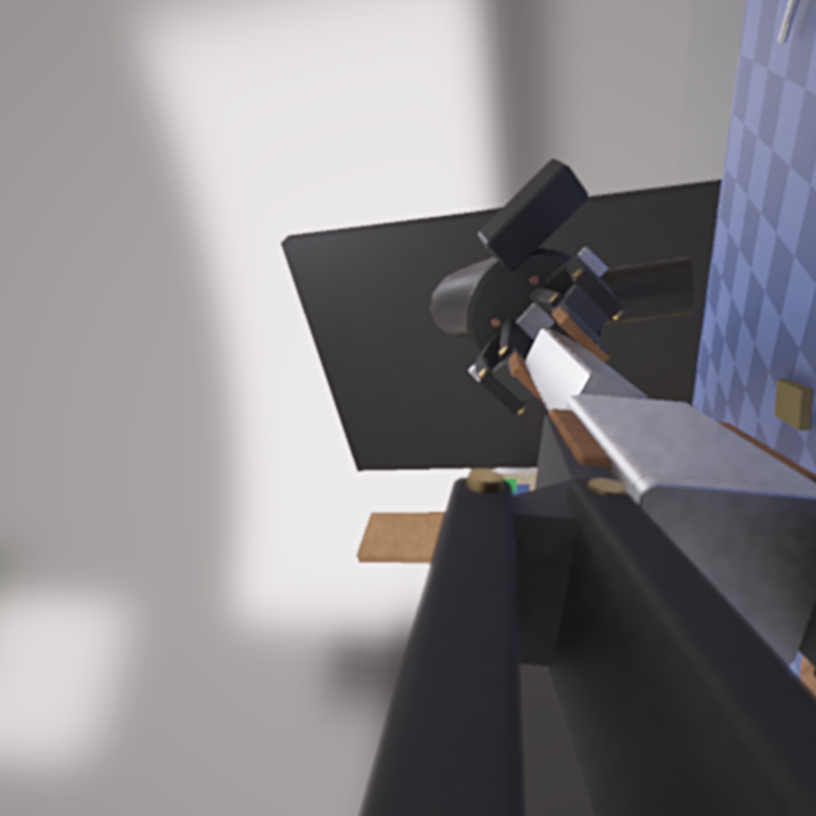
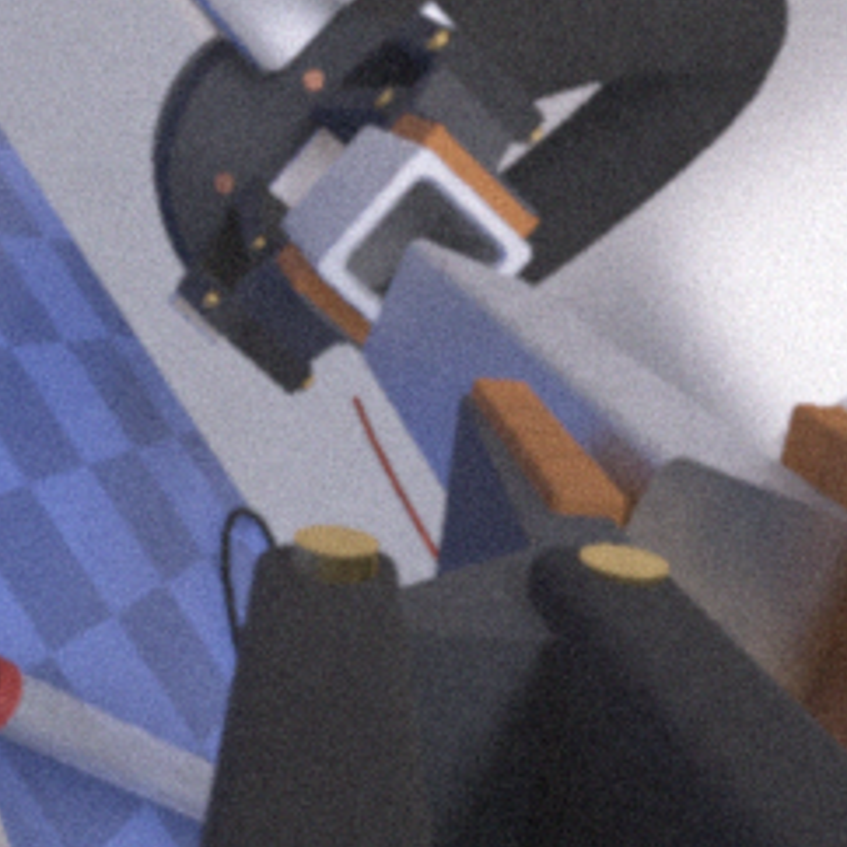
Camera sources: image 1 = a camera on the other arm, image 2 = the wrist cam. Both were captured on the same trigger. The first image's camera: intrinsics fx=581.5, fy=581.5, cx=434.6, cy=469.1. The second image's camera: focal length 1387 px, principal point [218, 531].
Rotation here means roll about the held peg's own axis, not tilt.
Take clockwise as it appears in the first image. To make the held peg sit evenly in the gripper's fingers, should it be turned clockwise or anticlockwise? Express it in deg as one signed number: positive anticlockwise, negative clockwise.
-17.5

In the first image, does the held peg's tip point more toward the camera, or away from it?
toward

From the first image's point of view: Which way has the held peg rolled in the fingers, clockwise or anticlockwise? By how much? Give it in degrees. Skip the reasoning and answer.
17.5° anticlockwise

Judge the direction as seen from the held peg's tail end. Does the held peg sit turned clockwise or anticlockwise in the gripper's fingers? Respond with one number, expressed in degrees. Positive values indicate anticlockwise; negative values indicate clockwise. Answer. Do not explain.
-17.5

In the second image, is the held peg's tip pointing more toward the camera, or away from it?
away

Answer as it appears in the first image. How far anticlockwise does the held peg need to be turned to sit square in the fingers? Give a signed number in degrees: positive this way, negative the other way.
-17.5
